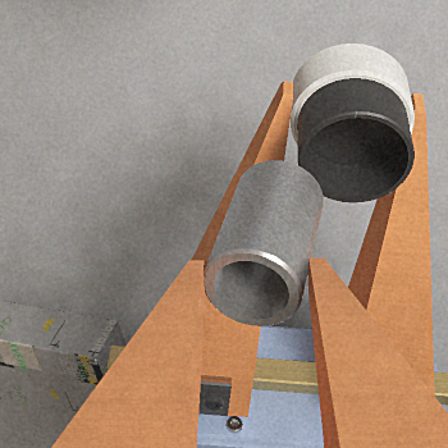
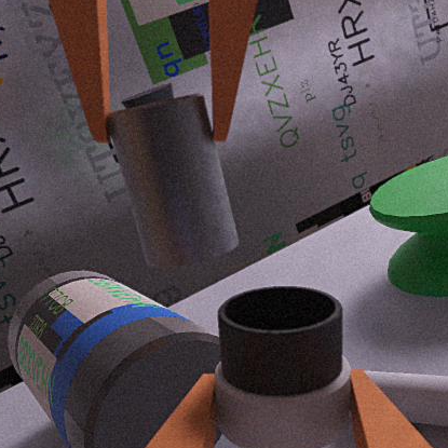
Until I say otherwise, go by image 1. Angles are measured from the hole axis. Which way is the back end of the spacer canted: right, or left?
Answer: It's canted left.
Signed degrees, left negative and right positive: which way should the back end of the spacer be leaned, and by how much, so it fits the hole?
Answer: +9.1°
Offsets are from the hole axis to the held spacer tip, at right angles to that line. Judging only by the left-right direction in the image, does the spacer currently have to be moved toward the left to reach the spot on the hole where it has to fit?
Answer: No
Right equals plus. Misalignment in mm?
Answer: -15.3 mm
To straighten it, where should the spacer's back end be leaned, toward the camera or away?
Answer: It should be leaned away from the camera.
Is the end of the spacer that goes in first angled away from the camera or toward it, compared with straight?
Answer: away
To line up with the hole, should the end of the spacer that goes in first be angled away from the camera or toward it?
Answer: toward
